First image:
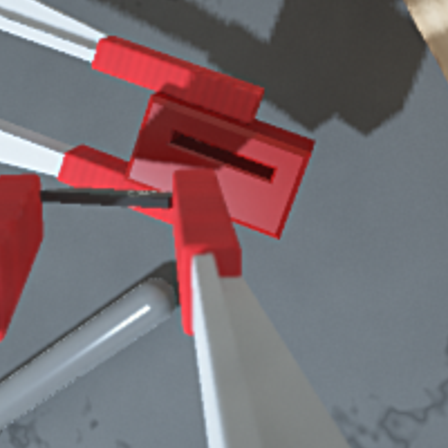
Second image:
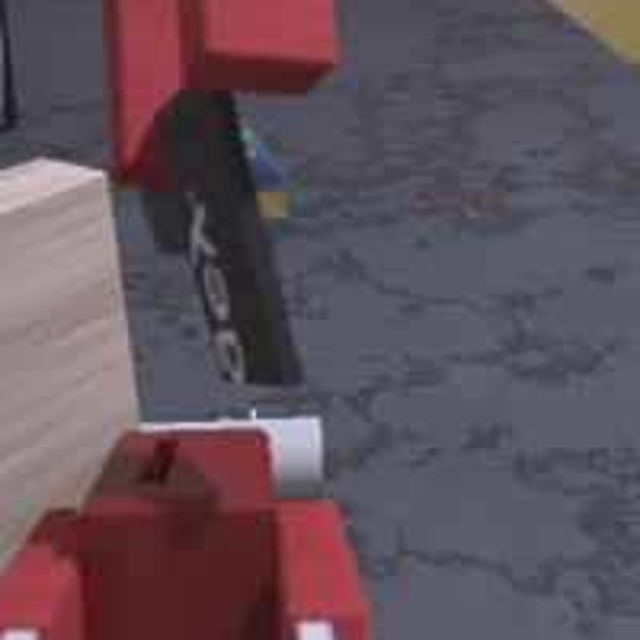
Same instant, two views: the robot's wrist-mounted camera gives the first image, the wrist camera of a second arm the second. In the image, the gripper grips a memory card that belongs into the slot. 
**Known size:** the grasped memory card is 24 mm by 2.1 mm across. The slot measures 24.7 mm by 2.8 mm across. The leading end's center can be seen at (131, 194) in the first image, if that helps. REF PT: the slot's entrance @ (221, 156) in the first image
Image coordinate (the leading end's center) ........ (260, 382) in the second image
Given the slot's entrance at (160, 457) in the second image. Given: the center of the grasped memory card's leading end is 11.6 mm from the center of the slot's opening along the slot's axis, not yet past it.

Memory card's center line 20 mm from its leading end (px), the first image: (114, 197)
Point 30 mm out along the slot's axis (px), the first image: (196, 182)
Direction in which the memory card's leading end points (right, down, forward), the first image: [0.10, 0.05, 0.99]
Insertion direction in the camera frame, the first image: [0.21, -0.14, 0.97]
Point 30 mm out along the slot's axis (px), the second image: (148, 213)
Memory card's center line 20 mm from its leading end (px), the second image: (214, 202)
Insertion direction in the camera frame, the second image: [0.03, 0.98, 0.22]
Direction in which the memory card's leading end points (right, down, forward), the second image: [0.25, 0.96, 0.17]
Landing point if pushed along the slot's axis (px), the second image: (262, 484)
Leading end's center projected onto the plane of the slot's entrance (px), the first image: (144, 183)
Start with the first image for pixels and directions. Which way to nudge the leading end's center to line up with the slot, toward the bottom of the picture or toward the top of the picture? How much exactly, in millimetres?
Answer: Up, 7 mm
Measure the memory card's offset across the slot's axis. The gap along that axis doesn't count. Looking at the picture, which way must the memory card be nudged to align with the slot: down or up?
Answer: Up
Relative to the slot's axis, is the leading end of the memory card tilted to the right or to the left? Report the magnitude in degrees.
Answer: Left, 7°
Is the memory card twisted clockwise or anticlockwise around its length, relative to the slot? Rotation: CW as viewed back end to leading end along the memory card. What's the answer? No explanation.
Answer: Anticlockwise
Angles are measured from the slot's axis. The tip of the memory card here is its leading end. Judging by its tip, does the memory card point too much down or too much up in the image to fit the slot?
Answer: down
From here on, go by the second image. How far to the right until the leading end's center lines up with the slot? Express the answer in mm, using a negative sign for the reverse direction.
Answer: -12
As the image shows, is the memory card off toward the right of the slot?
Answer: Yes
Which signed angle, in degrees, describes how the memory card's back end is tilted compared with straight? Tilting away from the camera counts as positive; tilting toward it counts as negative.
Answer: +3°
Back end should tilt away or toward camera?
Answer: toward
